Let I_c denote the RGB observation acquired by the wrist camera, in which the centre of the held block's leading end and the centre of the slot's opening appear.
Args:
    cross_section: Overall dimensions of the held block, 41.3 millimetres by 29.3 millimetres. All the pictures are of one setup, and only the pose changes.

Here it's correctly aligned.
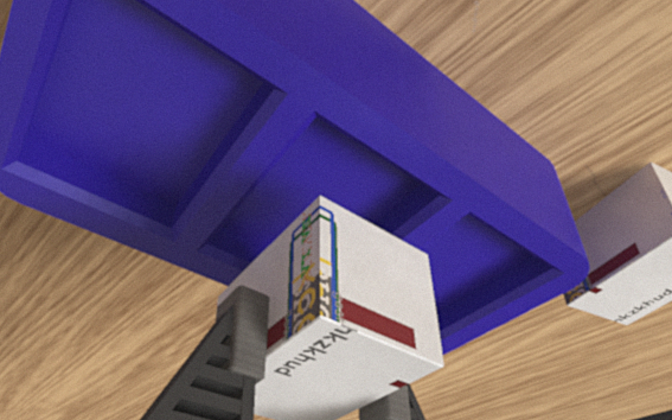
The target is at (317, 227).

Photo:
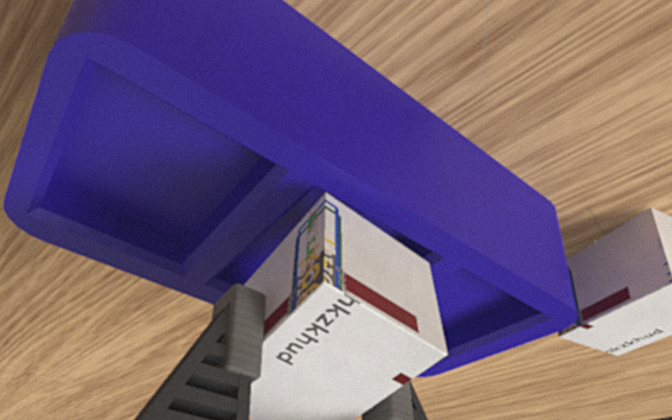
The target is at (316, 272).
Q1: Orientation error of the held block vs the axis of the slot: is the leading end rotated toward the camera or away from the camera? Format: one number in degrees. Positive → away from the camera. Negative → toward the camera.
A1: 17
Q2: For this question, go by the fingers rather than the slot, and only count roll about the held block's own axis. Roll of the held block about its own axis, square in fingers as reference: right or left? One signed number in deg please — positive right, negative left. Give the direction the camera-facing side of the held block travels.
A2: 1
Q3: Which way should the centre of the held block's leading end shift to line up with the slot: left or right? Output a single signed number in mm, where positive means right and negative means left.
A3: -1
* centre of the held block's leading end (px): (321, 286)
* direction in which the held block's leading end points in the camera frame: [0.02, -0.71, 0.71]

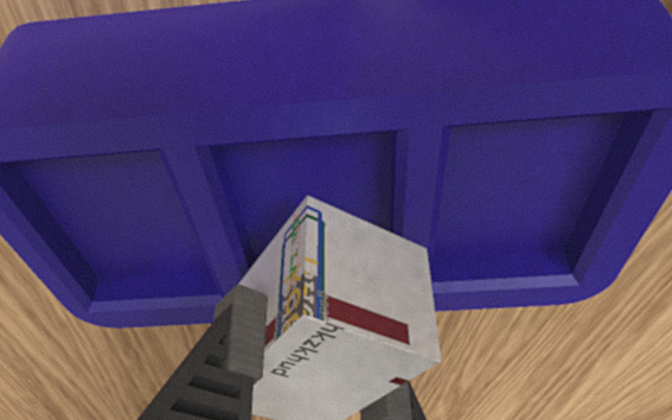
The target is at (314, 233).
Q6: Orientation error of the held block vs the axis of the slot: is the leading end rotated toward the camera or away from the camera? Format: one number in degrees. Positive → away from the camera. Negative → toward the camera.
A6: 0
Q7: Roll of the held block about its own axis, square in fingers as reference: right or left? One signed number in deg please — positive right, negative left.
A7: -6
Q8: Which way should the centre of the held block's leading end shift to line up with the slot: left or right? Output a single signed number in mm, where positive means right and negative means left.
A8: -1
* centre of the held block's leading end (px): (318, 276)
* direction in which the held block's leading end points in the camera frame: [0.01, -0.84, 0.55]

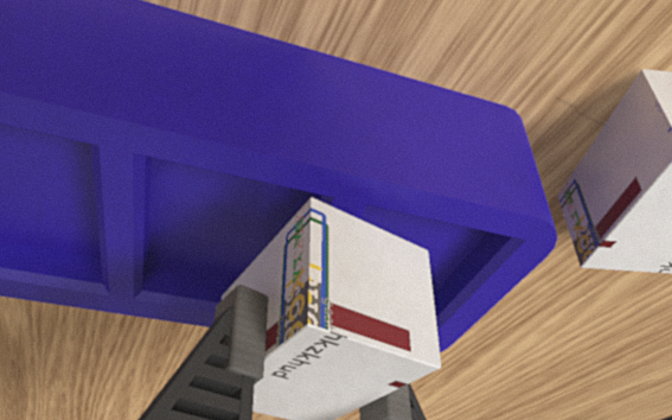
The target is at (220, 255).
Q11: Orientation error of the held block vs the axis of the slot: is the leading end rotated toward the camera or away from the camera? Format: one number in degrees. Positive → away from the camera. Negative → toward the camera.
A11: -2
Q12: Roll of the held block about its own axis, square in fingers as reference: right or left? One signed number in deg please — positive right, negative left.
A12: -4
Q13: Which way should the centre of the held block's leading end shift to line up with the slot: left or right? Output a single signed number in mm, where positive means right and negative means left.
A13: -23
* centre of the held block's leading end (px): (317, 274)
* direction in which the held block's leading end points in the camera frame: [0.01, -0.87, 0.50]

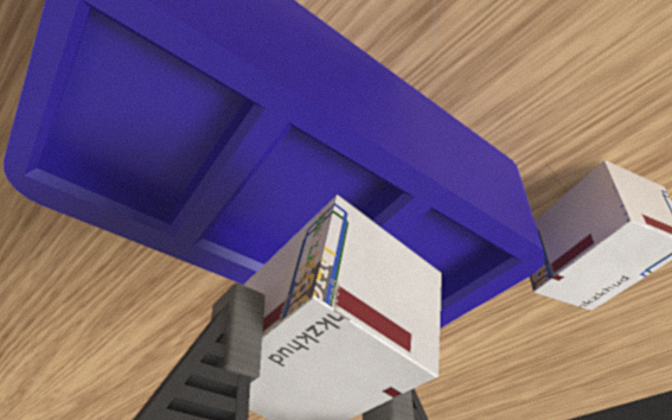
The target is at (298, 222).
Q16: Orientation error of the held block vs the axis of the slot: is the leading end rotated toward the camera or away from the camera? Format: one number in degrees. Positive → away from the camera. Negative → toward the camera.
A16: 7
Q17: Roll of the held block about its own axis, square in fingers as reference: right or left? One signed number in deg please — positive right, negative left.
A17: 0
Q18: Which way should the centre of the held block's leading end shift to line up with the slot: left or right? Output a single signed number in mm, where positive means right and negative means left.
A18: -8
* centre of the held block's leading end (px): (330, 283)
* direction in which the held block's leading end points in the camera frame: [0.17, -0.76, 0.63]

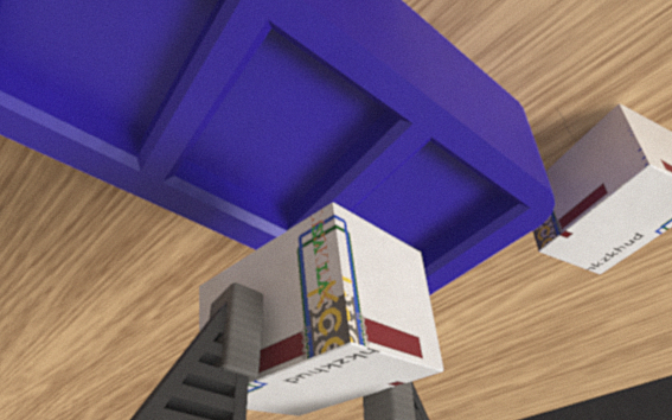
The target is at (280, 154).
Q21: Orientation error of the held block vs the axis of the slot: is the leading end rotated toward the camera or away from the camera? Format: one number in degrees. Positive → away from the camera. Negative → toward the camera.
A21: -10
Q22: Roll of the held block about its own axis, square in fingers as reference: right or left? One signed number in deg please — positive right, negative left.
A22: 10
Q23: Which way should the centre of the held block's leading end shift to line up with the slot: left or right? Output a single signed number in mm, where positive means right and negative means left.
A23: -7
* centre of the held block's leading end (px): (307, 268)
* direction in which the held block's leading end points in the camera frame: [-0.10, -0.92, 0.38]

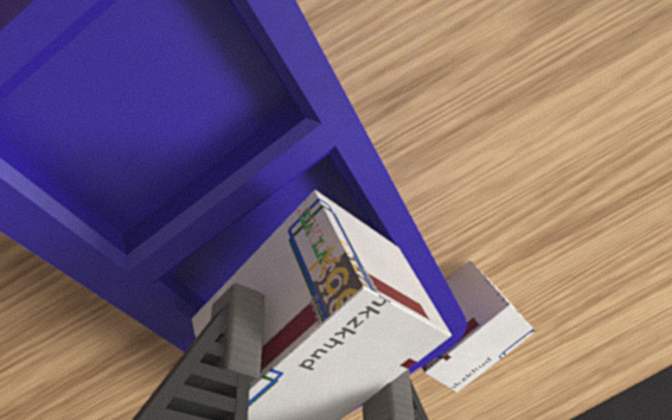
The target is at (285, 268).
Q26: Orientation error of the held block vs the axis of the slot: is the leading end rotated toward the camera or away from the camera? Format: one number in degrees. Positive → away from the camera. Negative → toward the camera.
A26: -3
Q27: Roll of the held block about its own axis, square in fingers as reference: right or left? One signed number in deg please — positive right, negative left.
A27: 9
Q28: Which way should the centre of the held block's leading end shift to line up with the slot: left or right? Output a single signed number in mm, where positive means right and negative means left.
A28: -1
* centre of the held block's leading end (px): (296, 282)
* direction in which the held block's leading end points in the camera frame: [-0.30, -0.73, 0.61]
